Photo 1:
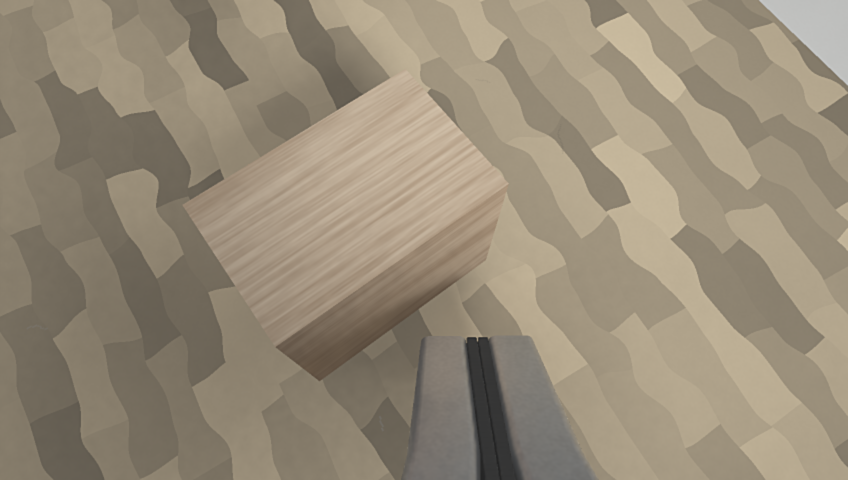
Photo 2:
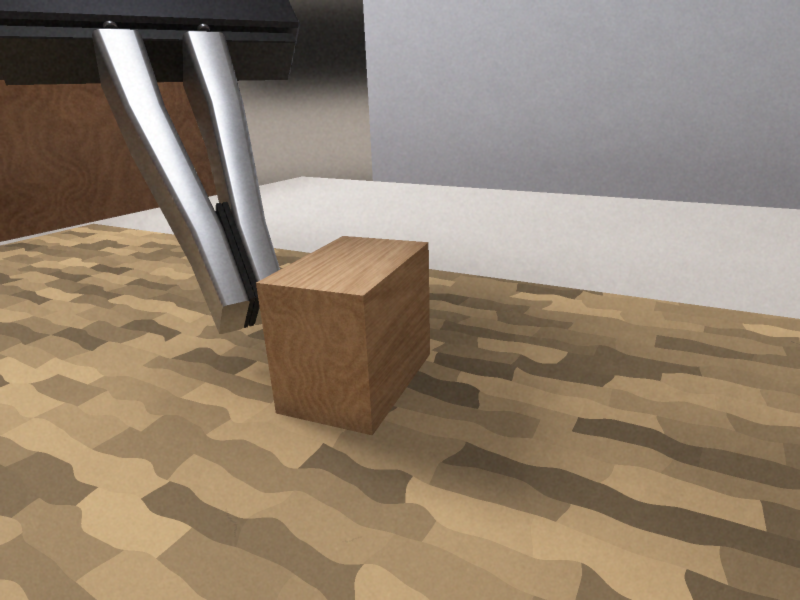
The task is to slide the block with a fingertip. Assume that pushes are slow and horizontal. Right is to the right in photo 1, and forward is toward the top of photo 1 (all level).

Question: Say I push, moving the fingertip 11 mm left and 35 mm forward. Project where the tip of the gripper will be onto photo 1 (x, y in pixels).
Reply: [417, 225]

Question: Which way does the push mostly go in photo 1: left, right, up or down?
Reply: up

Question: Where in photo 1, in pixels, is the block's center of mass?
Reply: [359, 237]

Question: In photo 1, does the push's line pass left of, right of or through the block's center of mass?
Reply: Right of it

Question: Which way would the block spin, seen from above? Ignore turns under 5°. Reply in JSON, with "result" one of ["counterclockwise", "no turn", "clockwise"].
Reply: {"result": "counterclockwise"}

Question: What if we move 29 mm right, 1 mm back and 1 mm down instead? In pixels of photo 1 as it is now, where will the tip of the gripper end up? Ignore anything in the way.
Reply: [620, 391]
